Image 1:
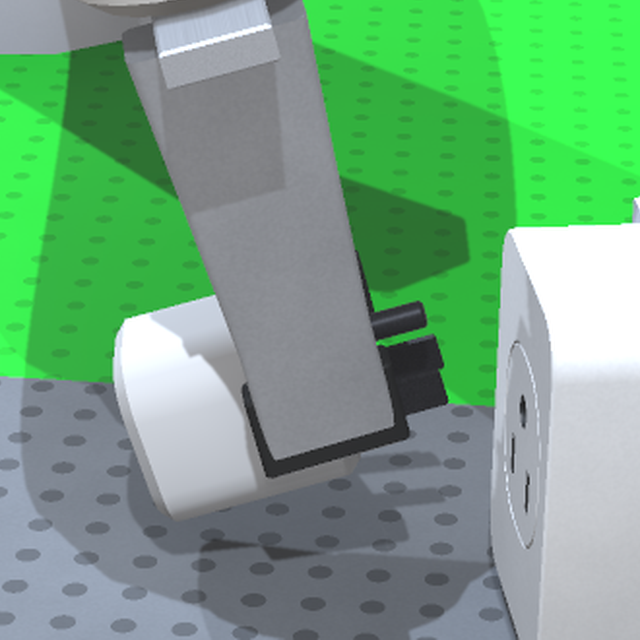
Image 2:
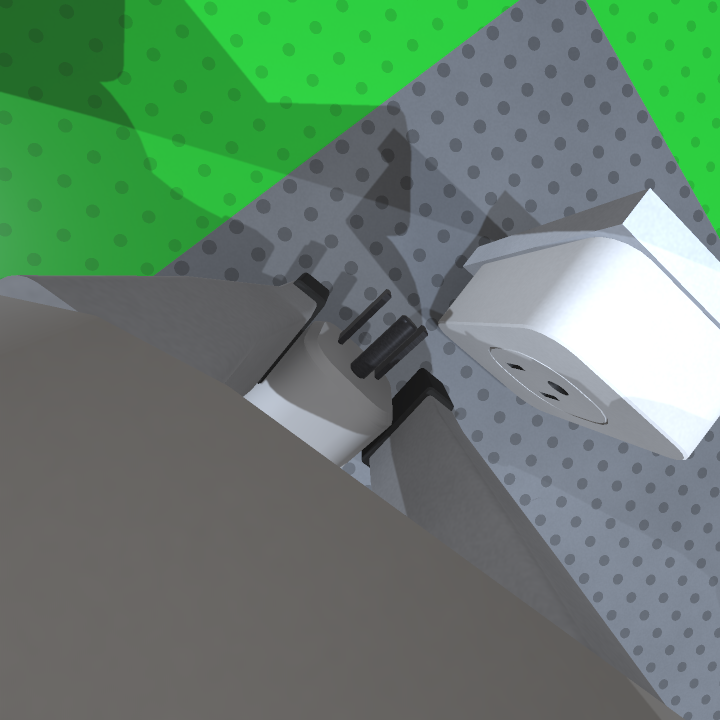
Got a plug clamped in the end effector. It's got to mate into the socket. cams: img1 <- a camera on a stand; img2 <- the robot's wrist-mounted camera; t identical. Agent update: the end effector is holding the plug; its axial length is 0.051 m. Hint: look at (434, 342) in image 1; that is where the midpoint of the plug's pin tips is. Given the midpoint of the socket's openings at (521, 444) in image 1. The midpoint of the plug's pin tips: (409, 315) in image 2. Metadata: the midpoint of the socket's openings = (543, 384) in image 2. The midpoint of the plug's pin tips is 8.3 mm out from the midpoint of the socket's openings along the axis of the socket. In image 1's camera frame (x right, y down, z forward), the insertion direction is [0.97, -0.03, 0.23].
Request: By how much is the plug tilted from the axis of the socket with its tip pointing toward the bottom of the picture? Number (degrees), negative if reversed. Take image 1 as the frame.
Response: -12
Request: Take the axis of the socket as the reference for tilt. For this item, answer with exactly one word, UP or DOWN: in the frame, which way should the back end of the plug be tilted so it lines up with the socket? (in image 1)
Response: UP
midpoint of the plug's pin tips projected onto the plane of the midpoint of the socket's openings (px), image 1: (482, 340)
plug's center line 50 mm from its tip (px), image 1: (148, 420)
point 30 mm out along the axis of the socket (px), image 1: (332, 454)
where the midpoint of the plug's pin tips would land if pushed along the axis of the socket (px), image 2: (431, 287)
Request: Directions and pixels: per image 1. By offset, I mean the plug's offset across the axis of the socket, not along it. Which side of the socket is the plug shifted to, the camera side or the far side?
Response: The far side, 33.2 mm.
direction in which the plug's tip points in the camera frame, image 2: [0.71, -0.66, -0.24]
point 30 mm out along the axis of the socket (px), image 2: (469, 480)
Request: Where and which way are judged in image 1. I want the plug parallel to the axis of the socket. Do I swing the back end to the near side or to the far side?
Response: near side
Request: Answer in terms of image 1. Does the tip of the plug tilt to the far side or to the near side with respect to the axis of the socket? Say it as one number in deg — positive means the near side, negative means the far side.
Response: 13
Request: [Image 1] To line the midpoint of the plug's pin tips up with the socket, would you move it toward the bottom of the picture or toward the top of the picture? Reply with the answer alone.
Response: down
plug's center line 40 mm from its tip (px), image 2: (293, 423)
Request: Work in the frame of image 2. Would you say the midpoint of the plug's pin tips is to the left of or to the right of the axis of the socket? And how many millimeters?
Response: left, 34.9 mm
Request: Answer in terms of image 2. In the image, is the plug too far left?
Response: Yes
